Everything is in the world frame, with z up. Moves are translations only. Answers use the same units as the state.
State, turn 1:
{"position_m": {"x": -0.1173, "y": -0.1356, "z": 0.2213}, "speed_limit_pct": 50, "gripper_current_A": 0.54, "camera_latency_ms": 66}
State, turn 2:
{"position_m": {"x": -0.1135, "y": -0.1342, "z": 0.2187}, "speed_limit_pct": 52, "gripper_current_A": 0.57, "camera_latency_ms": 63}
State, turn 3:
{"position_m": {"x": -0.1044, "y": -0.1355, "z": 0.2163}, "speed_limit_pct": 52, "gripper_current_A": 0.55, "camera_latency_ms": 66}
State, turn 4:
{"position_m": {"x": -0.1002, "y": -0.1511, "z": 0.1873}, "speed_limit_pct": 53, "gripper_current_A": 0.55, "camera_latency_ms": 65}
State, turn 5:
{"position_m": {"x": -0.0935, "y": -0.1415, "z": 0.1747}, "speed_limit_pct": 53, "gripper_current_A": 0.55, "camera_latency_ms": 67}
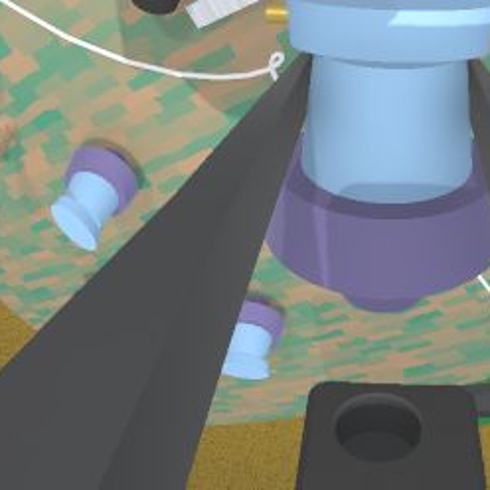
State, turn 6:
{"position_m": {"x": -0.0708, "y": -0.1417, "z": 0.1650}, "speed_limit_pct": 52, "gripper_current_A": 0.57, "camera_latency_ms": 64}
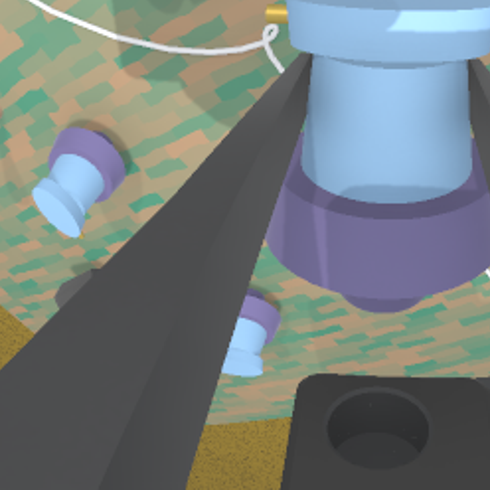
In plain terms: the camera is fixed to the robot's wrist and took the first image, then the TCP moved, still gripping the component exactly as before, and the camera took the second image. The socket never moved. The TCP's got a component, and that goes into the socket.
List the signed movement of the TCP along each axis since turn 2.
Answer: {"x": 0.0427, "y": -0.0075, "z": -0.0537}
